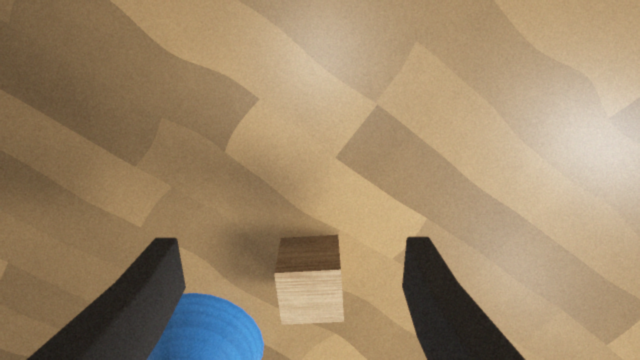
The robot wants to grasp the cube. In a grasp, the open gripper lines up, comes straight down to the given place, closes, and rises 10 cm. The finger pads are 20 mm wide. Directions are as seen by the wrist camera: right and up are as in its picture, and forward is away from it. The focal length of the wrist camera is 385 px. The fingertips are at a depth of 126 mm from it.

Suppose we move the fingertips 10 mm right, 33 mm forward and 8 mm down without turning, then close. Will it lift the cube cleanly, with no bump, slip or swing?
Yes.

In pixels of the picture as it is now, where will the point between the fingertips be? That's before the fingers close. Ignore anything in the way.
[321, 266]
